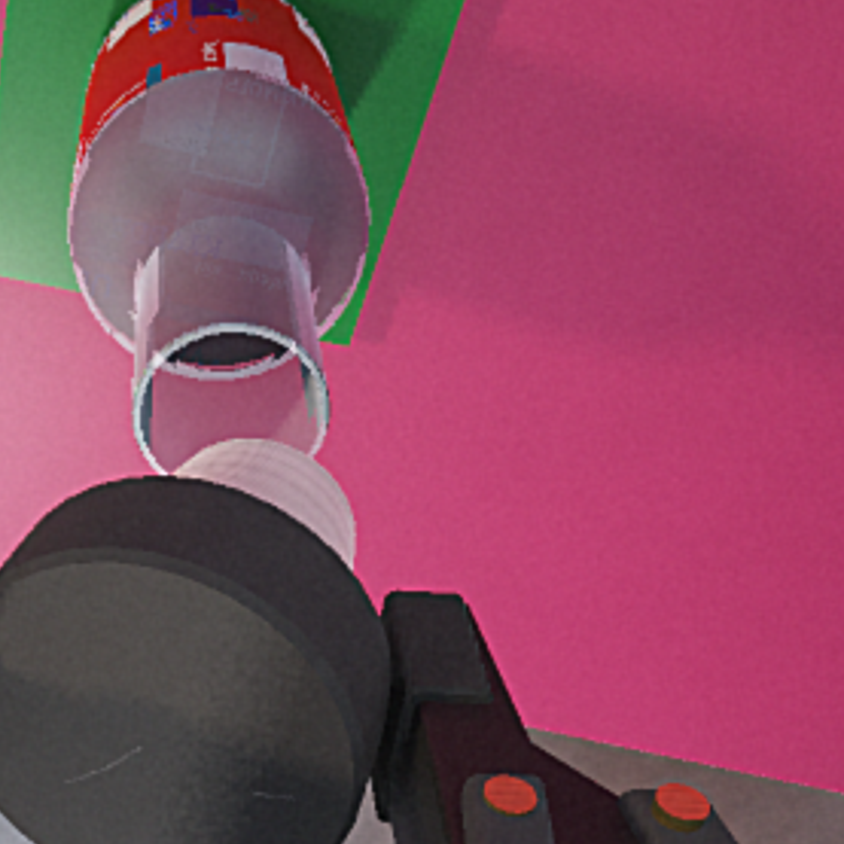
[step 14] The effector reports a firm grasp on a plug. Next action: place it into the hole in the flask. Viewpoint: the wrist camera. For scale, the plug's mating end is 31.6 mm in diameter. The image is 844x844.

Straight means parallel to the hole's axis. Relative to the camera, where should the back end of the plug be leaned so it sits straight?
Away from the camera
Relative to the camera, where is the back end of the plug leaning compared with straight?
Toward the camera
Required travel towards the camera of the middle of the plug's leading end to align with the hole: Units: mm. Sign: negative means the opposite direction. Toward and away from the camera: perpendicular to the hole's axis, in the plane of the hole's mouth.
-21
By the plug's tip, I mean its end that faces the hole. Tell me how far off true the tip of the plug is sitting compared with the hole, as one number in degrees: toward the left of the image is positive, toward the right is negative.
-17°
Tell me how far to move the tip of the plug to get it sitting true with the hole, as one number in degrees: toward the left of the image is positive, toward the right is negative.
17°
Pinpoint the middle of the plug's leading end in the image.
[258, 529]
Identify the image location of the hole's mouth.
[230, 416]
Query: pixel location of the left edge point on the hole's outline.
[140, 425]
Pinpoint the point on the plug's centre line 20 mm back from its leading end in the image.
[215, 611]
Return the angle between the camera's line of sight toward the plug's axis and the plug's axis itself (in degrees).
32
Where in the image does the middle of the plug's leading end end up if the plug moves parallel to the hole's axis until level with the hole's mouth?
[238, 305]
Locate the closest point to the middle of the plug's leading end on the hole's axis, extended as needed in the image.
[247, 653]
